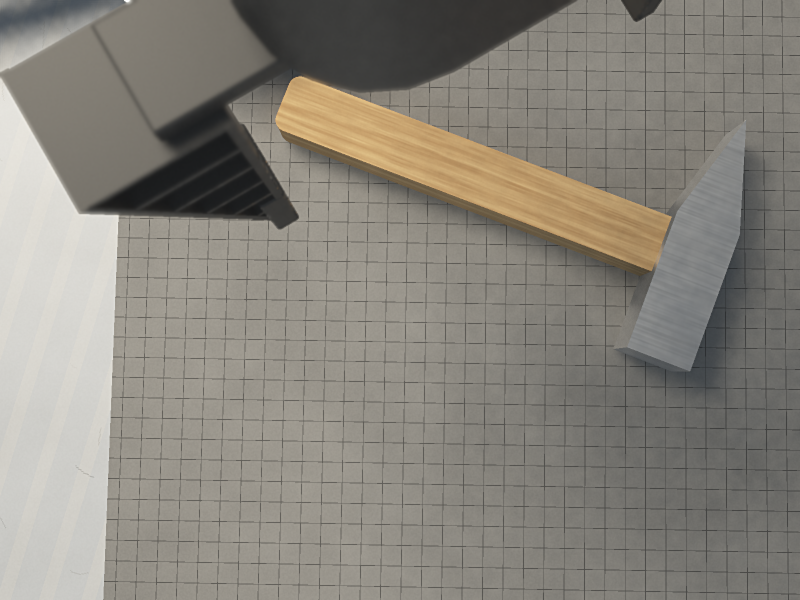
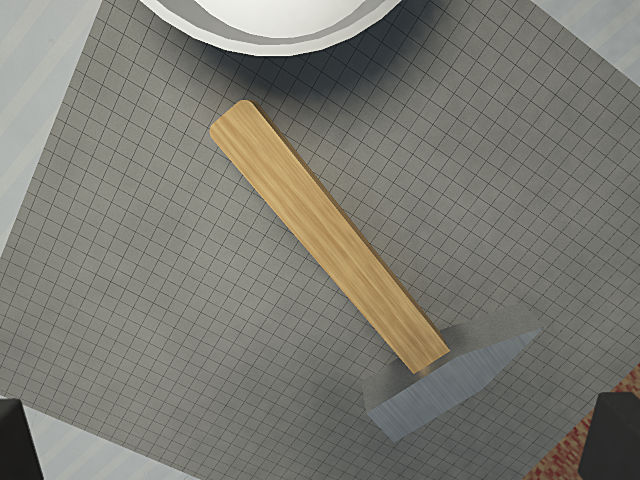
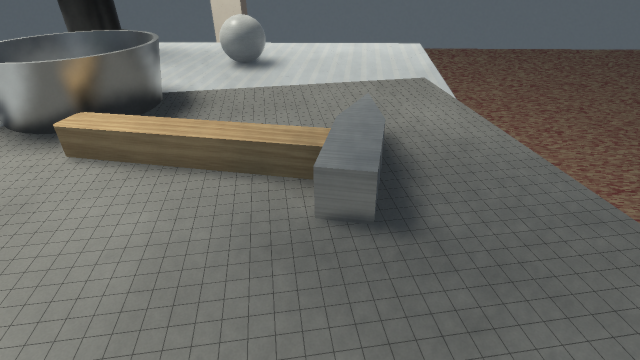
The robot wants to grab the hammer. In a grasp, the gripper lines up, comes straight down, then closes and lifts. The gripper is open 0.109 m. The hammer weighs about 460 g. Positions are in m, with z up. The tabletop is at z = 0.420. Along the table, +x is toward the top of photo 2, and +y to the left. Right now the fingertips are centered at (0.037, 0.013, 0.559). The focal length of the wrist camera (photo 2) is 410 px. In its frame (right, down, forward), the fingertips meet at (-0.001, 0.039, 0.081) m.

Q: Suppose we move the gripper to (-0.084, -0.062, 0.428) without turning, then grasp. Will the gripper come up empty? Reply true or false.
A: true
